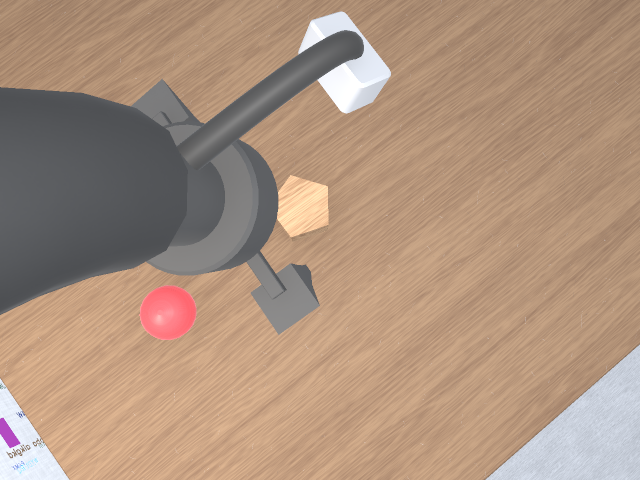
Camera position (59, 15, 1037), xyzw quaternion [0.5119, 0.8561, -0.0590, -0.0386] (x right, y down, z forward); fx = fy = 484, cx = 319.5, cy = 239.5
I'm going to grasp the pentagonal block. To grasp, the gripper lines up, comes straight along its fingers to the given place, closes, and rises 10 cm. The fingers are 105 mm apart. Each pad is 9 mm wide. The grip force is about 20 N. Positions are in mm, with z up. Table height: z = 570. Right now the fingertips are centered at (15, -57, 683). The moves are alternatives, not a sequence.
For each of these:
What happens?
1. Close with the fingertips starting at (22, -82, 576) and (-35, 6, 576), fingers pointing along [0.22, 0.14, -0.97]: It's held firmly, and lifts cleanly.
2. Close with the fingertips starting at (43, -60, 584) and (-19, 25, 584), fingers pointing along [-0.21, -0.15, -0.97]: The fingers miss it, and close on air.
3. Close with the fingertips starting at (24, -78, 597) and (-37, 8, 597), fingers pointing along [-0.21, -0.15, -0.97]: It's held firmly, and lifts cleanly.
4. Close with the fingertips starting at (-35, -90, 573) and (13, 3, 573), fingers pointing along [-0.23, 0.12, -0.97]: It's held firmly, and lifts cleanly.
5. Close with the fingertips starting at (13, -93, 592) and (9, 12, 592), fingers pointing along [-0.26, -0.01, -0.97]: It slips out as the fingers close.
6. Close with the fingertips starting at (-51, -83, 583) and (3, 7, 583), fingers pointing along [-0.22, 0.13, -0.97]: It's held firmly, and lifts cleanly.
